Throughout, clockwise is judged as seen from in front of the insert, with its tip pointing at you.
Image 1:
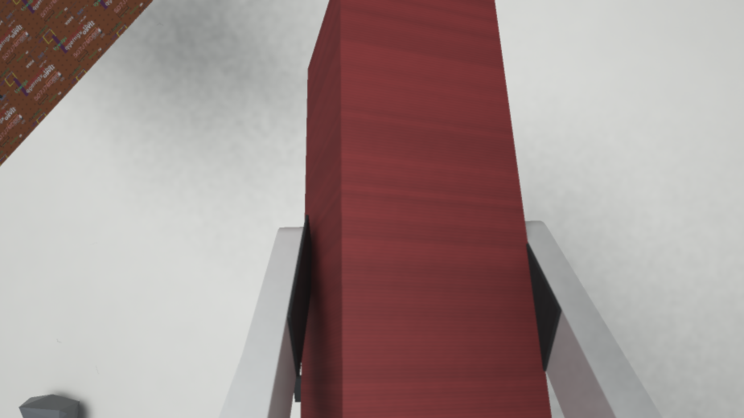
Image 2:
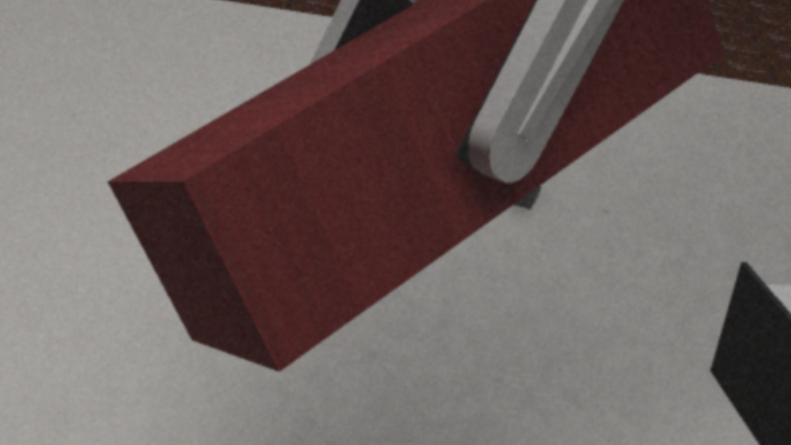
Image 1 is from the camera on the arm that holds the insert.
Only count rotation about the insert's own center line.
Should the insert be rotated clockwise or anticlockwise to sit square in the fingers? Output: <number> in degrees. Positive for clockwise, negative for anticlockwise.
18
